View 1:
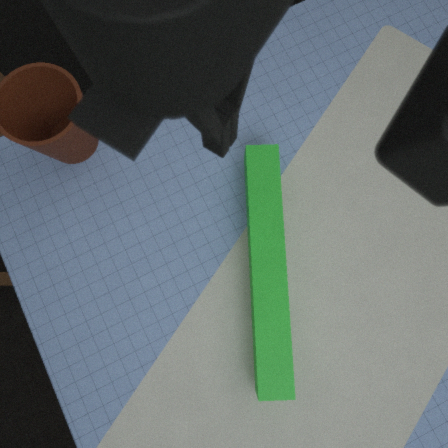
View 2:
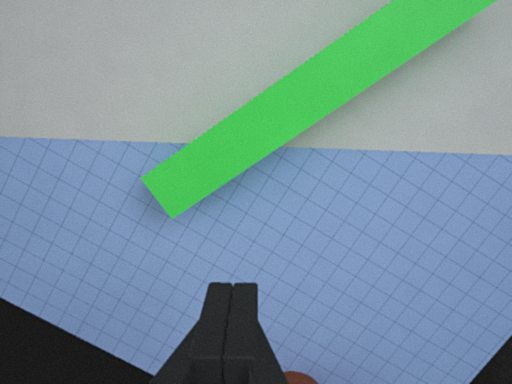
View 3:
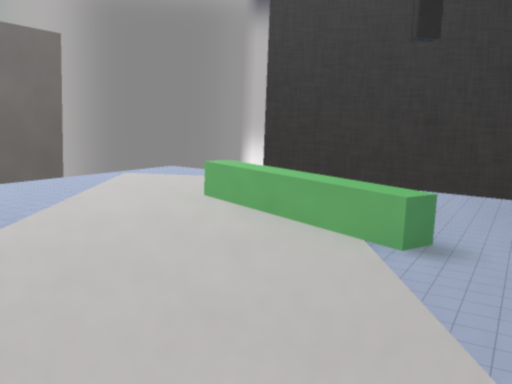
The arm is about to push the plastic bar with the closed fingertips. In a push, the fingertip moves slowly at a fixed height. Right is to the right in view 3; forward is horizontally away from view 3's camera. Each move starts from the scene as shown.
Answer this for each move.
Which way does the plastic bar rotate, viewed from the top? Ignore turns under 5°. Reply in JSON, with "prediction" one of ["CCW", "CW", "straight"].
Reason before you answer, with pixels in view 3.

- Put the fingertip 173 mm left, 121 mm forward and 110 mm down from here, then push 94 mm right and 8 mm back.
Center of mass: [296, 194]
Path: [180, 175] to [284, 181]
Looking along the push, its line passes 77 mm left of the center of mass.
Pushing on the left turns it clockwise.
Answer: {"prediction": "CW"}

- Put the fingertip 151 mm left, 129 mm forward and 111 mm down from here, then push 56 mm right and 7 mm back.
Center of mass: [296, 194]
Path: [205, 177] to [265, 180]
Looking along the push, its line passes 84 mm left of the center of mass.
Pushing on the left turns it clockwise.
Answer: {"prediction": "CW"}

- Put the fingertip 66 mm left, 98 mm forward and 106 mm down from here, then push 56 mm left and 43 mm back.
Center of mass: [296, 194]
Path: [299, 180] to [232, 184]
Looking along the push, its line passes 46 mm right of the center of mass.
Pushing on the right turns it counterclockwise.
Answer: {"prediction": "CCW"}

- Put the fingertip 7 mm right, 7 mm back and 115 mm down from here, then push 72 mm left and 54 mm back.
Center of mass: [296, 194]
Path: [422, 217] to [326, 231]
Looking along the push, its line passes 82 mm left of the center of mass.
Pushing on the left turns it clockwise.
Answer: {"prediction": "CW"}

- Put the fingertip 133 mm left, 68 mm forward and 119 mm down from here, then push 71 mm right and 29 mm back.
Center of mass: [296, 194]
Path: [219, 197] to [311, 207]
Looking along the push, its line passes 8 mm left of the center of mass.
Pushing on the left turns it clockwise.
Answer: {"prediction": "CW"}

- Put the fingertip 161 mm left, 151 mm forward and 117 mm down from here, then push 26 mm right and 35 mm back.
Center of mass: [296, 194]
Path: [197, 179] to [221, 185]
The line of the push goes through the center of mass.
That leaves almost no lever to turn it.
Answer: {"prediction": "straight"}
